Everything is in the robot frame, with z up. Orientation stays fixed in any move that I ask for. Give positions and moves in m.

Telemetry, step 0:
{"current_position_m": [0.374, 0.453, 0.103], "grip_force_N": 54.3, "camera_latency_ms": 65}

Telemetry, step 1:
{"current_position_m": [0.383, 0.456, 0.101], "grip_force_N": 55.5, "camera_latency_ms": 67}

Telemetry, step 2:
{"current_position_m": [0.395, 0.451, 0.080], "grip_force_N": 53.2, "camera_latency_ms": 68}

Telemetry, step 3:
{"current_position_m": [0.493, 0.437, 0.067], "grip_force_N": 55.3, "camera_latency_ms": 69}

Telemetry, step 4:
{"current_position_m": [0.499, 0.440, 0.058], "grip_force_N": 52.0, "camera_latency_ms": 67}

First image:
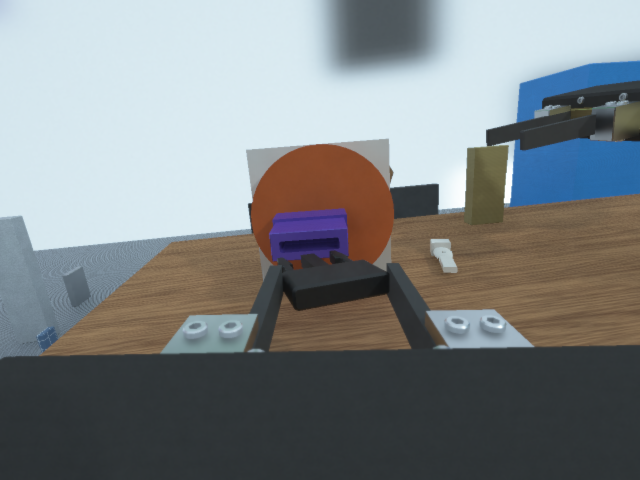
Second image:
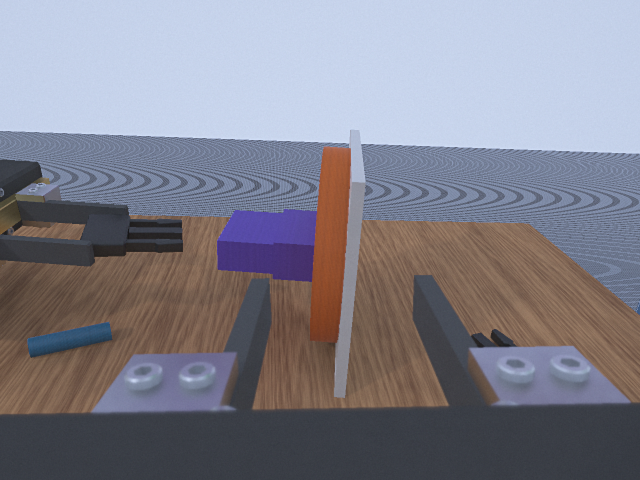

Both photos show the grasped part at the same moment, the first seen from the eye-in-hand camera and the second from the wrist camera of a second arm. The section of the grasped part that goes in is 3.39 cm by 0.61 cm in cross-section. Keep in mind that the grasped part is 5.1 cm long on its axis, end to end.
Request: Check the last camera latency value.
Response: 67 ms
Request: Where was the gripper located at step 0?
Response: [0.374, 0.453, 0.103]
